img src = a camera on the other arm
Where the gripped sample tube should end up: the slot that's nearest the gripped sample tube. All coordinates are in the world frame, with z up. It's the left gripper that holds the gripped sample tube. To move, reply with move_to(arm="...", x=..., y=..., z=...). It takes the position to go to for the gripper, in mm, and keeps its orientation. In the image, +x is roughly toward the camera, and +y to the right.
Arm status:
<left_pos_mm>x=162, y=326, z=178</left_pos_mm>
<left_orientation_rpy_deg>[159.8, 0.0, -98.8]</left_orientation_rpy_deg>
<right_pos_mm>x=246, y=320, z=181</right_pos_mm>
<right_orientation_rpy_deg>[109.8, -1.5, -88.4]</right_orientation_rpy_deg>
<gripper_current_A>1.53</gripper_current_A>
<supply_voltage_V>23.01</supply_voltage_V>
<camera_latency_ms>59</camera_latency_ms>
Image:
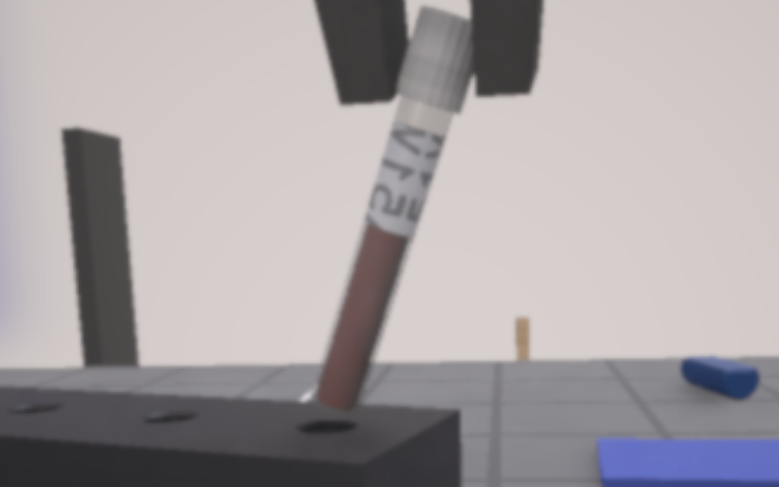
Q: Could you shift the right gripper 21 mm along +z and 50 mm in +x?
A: move_to(arm="right", x=296, y=320, z=202)
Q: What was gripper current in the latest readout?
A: 1.53 A
